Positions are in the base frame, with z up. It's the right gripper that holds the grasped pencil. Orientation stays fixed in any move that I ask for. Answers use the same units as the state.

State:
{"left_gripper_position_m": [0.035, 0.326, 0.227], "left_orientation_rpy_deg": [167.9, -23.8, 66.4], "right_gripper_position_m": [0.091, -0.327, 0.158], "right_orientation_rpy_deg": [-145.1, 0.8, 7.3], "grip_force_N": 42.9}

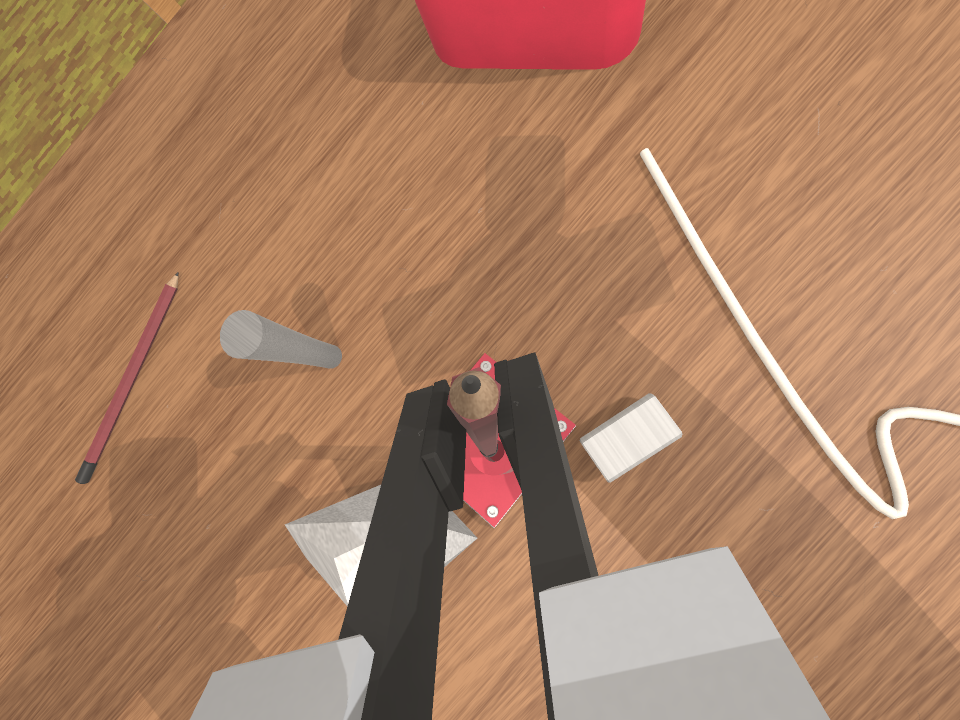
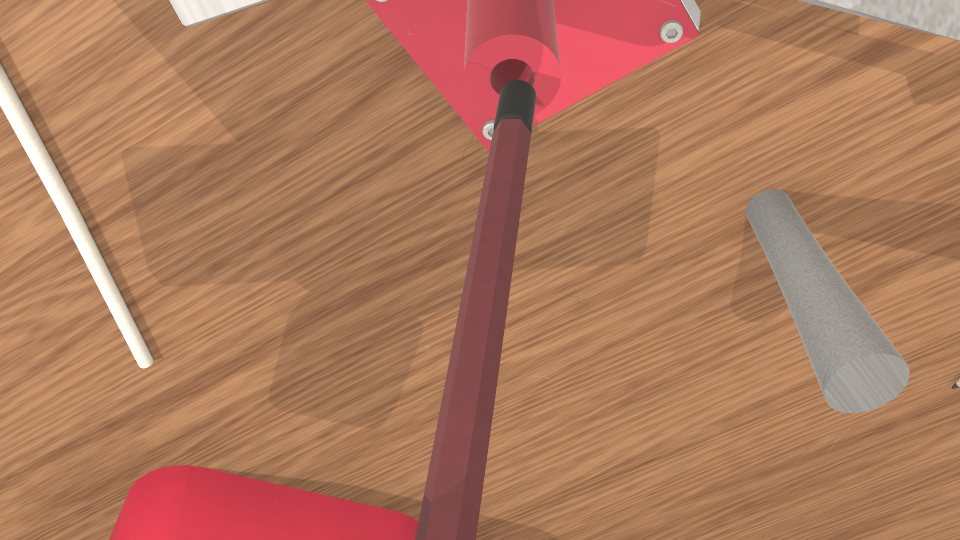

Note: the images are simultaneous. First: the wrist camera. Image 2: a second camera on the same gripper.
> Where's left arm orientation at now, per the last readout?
[167.9, -23.8, 66.4]
